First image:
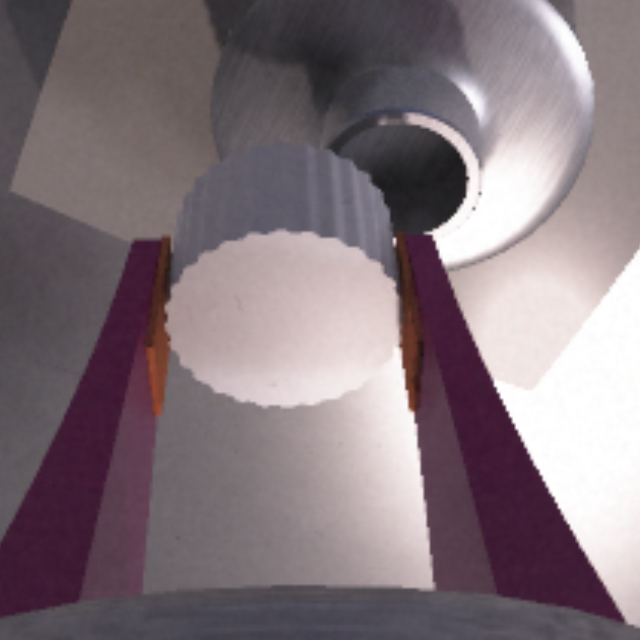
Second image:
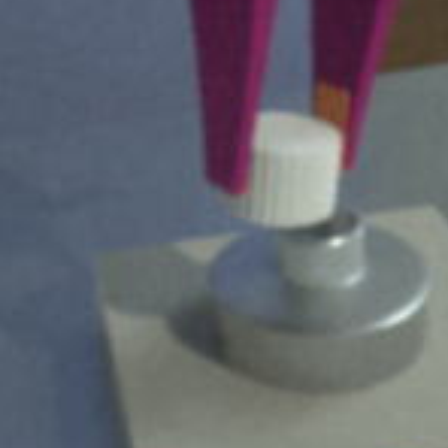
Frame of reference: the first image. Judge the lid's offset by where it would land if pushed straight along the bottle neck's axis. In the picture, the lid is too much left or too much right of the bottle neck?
Too much left
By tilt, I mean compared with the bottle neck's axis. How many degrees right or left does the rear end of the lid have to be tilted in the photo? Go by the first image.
7° left.
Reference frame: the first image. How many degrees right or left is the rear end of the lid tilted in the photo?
7° right.
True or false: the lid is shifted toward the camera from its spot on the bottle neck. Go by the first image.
False
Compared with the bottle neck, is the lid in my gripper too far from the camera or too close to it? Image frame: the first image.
It's too far from the camera.
